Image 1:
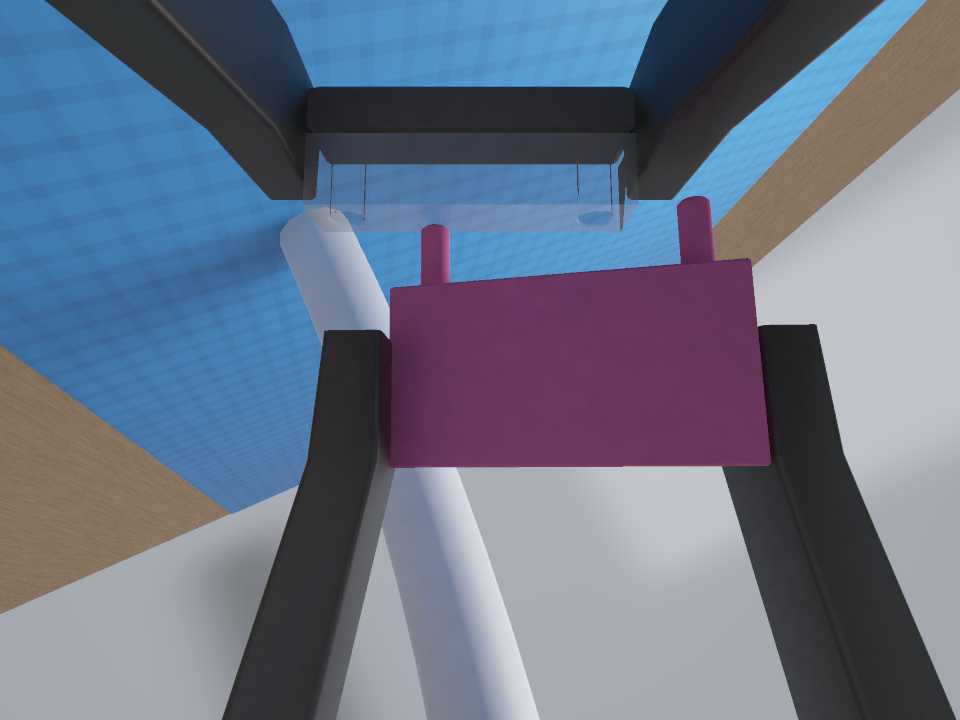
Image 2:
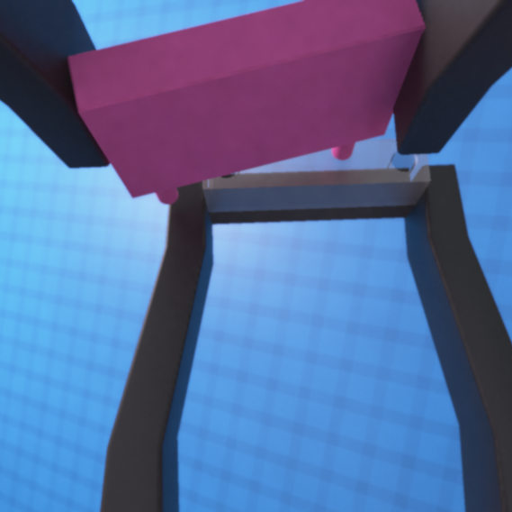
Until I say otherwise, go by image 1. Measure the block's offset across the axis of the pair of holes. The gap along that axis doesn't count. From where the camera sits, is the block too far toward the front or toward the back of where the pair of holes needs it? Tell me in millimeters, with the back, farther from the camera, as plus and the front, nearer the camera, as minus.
-1.7 mm
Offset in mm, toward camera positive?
1.7 mm
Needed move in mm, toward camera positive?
-1.7 mm
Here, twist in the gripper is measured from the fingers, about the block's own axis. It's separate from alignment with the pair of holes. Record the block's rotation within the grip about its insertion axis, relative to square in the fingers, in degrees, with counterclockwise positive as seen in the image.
+12.8°
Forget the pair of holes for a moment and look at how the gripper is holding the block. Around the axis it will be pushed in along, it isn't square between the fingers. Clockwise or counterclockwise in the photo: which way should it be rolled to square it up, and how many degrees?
clockwise, 12.8 degrees
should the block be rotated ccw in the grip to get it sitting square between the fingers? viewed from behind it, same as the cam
no
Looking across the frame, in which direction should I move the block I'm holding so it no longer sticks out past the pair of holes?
To the left.
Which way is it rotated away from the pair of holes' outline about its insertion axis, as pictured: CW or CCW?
CCW
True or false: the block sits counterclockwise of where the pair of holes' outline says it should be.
True.
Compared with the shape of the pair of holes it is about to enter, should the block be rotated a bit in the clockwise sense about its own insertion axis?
Yes
